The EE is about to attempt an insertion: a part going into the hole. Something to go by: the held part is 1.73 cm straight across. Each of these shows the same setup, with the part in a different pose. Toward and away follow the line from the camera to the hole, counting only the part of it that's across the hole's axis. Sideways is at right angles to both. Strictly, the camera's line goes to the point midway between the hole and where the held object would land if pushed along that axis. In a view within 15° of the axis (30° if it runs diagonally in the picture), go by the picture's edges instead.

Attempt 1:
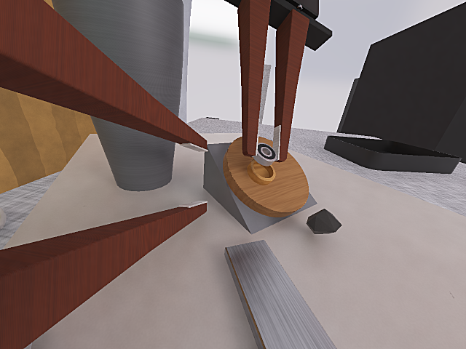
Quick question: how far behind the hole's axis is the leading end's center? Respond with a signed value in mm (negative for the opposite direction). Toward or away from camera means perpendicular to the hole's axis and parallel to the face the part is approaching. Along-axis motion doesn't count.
-5

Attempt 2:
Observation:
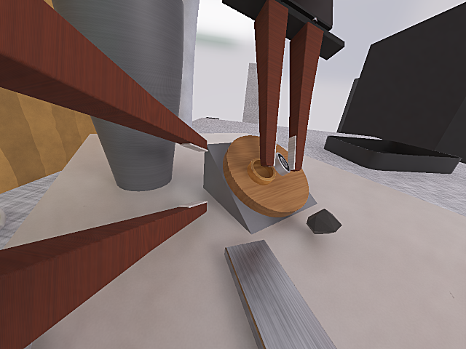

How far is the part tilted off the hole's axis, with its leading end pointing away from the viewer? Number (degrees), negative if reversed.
-18

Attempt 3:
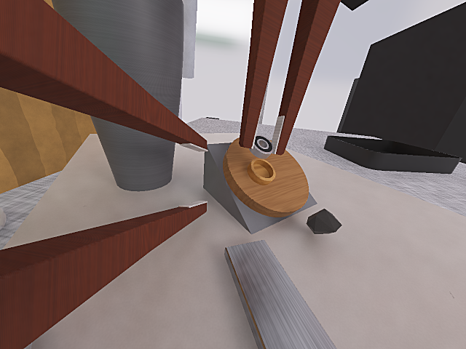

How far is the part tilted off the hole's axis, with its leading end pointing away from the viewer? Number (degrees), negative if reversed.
2

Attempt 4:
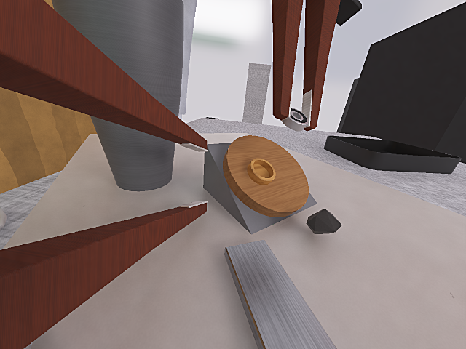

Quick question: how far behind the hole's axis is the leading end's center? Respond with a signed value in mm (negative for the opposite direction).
9

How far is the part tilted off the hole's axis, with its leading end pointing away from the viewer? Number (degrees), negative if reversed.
3

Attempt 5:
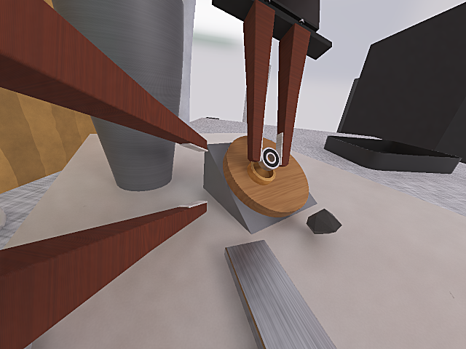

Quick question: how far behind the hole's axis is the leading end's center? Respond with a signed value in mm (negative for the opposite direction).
2

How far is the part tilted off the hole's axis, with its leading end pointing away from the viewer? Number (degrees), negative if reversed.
15

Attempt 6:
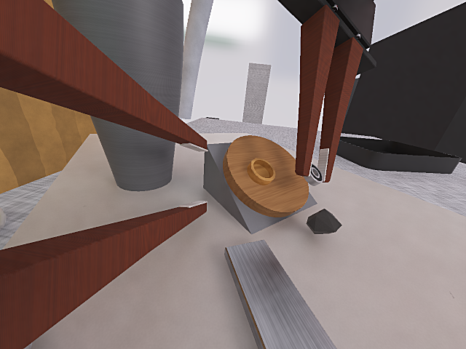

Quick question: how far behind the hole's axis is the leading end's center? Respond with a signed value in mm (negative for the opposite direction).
16

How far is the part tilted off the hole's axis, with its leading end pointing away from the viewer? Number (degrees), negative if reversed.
-4

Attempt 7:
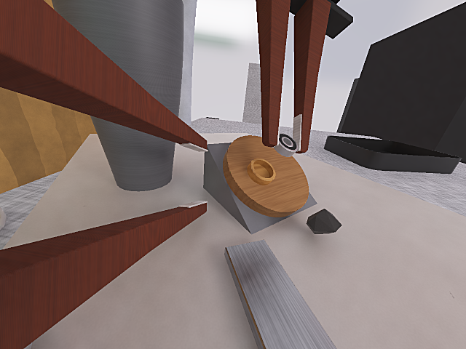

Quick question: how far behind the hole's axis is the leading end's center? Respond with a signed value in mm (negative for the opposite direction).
0

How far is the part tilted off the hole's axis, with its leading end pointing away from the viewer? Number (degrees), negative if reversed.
0

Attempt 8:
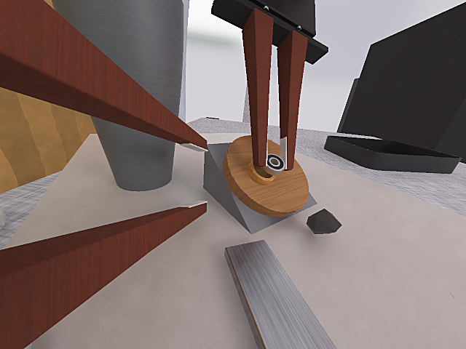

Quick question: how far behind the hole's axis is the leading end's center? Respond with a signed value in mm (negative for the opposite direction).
3

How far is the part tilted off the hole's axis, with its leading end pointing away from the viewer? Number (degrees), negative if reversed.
6
